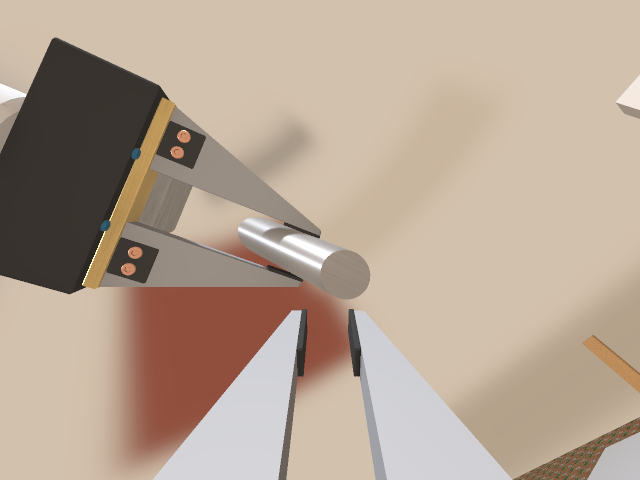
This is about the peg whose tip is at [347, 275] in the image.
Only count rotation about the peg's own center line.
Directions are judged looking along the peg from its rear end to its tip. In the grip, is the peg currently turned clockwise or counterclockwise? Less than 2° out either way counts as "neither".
counterclockwise
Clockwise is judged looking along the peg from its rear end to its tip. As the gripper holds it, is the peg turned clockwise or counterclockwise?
counterclockwise
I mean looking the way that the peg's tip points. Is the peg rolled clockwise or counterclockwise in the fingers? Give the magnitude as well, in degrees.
counterclockwise, 5°
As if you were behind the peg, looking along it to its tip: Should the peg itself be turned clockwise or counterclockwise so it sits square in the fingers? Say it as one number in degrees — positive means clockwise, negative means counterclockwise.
5
